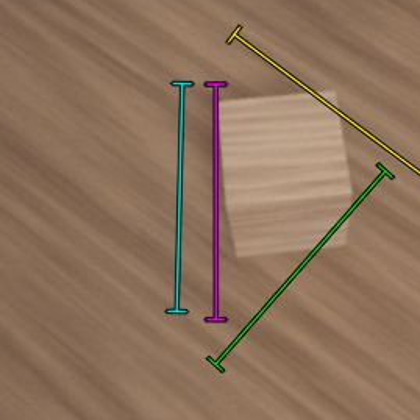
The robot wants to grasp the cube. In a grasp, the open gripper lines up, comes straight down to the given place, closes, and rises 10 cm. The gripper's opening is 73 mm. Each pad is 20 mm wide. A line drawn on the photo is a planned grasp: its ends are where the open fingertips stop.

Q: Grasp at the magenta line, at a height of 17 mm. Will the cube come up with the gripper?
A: Yes.
